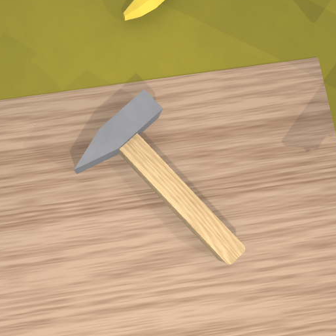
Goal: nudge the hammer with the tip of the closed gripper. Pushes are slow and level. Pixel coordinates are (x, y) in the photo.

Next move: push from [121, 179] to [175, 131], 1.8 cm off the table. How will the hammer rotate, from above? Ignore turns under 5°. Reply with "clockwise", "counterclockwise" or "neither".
counterclockwise
